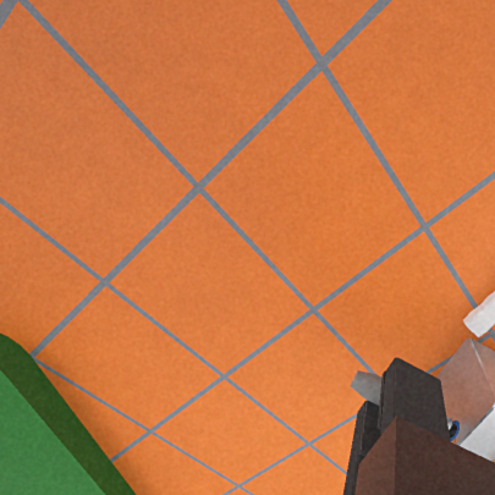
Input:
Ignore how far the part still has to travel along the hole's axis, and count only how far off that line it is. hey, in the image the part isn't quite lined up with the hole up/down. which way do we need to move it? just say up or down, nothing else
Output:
down
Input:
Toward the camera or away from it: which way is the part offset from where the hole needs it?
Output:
Away
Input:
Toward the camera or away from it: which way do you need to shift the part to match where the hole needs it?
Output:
Toward
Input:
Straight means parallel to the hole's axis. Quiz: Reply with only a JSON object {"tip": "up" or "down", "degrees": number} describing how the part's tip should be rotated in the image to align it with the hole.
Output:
{"tip": "up", "degrees": 3}
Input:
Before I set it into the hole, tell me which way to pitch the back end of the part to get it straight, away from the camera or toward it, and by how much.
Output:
Toward the camera by 7°
